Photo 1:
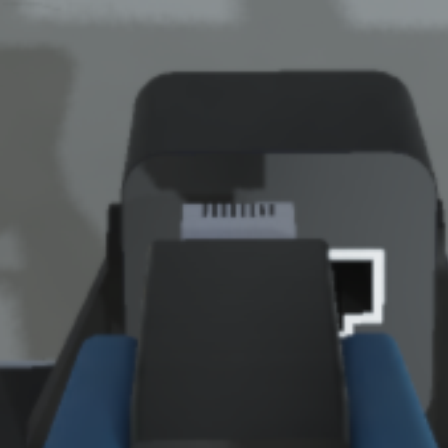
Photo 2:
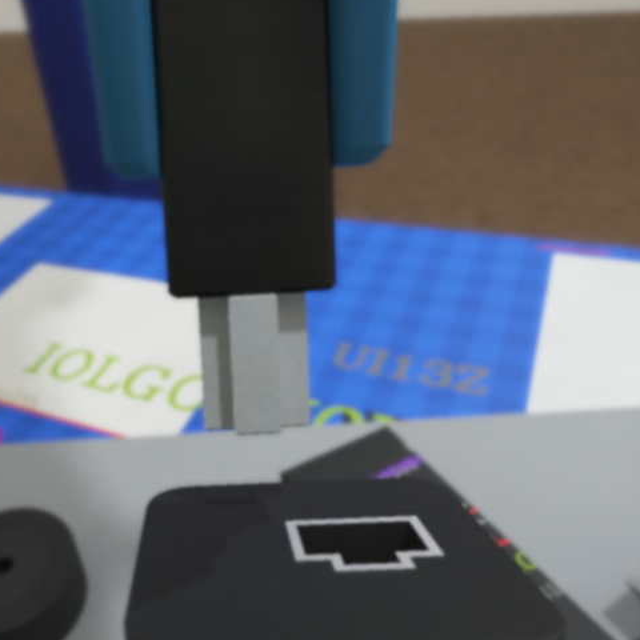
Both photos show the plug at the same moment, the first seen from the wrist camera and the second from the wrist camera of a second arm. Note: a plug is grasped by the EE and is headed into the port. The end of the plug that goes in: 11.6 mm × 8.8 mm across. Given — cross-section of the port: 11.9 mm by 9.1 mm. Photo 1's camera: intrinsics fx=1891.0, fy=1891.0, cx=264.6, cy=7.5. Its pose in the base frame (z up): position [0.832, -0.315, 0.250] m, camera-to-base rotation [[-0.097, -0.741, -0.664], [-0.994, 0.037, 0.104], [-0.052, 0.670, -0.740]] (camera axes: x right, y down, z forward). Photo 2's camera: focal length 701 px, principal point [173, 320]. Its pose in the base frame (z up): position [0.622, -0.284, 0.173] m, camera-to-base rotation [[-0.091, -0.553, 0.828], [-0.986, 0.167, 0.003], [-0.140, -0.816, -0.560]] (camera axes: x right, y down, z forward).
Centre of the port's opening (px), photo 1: [321, 286]
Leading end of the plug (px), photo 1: [238, 231]
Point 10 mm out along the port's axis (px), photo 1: [325, 324]
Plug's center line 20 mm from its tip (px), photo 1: [239, 311]
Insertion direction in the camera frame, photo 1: [-0.02, -0.27, 0.96]
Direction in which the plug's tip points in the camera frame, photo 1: [-0.02, -0.27, 0.96]
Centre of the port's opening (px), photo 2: [359, 537]
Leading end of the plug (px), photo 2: [255, 420]
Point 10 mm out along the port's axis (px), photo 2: [357, 441]
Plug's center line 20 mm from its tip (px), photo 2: [247, 245]
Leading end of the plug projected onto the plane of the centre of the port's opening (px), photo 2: [258, 499]
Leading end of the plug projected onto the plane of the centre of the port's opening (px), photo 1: [238, 199]
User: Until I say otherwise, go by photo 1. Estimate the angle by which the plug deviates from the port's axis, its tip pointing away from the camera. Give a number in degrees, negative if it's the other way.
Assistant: 0
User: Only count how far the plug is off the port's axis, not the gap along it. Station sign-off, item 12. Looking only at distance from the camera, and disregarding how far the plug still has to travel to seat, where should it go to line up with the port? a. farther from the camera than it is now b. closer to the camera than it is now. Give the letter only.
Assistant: a
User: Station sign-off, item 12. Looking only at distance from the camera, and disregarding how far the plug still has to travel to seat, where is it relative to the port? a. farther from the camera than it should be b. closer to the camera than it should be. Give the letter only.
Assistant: b
